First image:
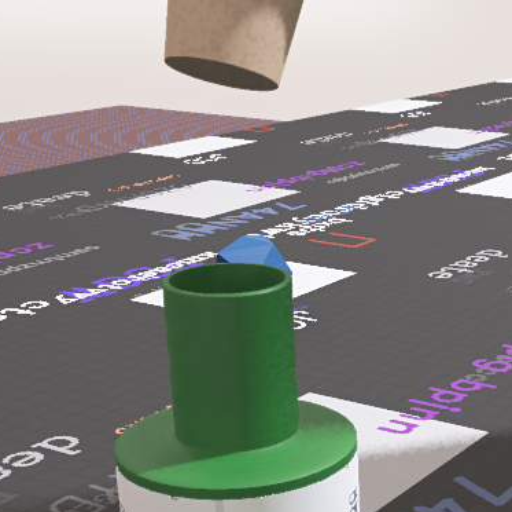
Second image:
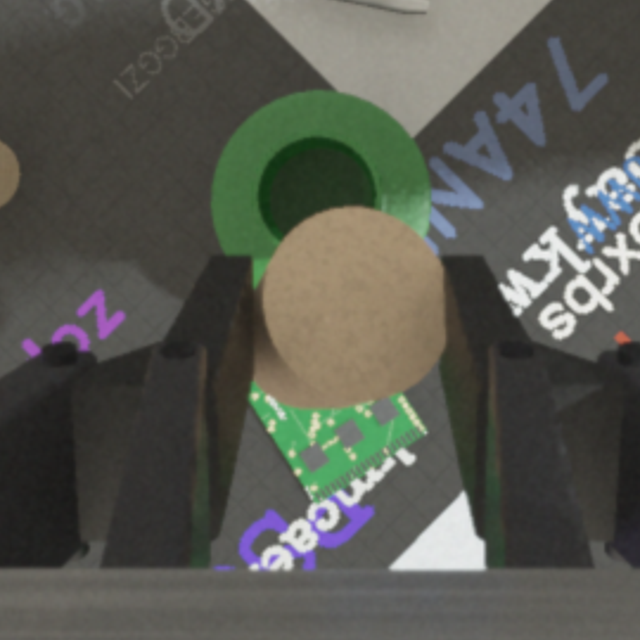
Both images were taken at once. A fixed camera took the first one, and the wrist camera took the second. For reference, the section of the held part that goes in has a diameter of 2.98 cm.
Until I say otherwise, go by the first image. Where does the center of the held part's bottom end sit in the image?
[221, 74]
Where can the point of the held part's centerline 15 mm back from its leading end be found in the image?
[233, 7]
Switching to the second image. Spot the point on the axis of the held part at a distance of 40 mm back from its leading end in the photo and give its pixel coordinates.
[357, 302]
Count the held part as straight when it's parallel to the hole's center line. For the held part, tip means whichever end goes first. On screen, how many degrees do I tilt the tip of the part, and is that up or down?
16°, up
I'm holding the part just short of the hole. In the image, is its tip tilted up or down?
Down
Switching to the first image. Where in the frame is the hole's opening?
[227, 278]
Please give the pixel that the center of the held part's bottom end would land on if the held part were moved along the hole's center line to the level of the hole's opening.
[236, 311]
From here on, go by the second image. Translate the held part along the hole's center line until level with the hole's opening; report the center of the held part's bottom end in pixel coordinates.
[313, 317]
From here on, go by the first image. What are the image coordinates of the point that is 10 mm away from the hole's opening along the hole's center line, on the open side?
[225, 240]
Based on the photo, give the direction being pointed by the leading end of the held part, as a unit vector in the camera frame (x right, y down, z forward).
[-0.18, 0.98, 0.03]
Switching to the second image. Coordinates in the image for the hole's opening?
[316, 195]
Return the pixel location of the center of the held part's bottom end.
[304, 343]
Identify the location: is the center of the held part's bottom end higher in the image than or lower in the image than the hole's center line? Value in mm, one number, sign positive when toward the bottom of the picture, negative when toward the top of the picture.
31
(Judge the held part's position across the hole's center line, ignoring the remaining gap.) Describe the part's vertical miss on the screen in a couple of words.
Too far down
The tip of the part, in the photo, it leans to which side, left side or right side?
left
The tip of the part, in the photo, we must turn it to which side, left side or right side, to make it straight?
right
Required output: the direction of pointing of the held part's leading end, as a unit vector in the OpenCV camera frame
[-0.25, 0.34, 0.91]
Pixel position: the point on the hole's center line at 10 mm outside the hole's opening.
[315, 194]
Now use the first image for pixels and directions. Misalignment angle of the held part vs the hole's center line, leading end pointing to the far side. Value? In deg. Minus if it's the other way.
-17
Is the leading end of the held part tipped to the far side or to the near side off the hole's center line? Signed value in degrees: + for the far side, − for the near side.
-17
